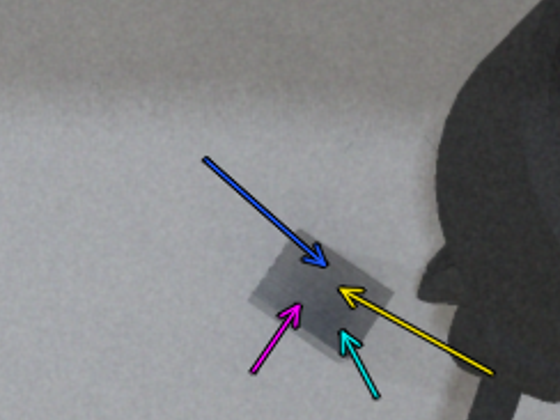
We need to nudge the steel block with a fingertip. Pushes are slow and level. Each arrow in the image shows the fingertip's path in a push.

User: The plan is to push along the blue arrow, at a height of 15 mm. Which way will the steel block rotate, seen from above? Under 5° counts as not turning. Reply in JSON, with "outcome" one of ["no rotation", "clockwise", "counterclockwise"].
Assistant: {"outcome": "clockwise"}
